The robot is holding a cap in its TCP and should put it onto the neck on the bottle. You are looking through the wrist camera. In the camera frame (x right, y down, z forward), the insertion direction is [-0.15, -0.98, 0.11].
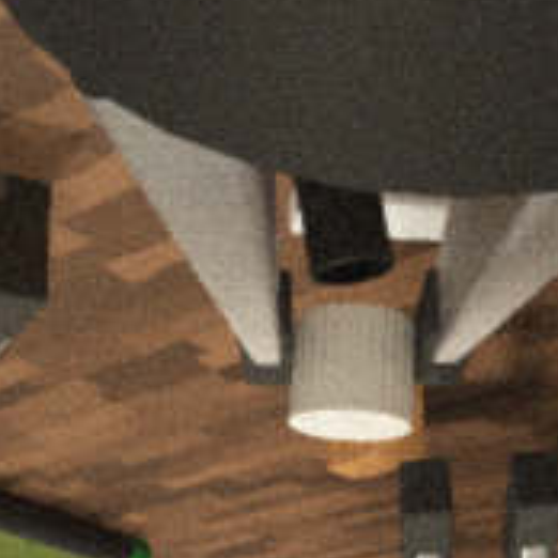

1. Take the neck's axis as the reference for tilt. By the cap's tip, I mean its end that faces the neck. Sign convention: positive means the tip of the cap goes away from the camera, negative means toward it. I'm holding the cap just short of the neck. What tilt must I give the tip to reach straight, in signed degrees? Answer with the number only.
-4
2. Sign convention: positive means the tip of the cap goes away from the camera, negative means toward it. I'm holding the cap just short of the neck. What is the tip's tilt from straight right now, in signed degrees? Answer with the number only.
4
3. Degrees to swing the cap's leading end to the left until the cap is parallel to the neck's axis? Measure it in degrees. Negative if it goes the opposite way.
12
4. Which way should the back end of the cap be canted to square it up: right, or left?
It should be canted right.
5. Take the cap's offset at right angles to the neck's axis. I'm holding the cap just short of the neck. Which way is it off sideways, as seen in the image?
Left.
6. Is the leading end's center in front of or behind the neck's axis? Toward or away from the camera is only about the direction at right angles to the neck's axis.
Behind
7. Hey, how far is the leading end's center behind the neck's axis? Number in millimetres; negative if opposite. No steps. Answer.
9
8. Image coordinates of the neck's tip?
(353, 272)
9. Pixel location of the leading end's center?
(355, 324)
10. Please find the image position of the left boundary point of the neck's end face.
(310, 279)
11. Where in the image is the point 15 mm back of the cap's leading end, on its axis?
(350, 416)
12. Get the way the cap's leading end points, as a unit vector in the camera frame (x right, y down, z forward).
[0.07, -0.99, 0.16]
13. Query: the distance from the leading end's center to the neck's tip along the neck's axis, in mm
6 mm
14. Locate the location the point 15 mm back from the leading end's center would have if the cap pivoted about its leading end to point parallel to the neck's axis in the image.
(371, 416)
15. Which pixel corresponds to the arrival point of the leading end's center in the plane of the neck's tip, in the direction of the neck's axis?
(349, 290)
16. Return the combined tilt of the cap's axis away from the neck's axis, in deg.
13°
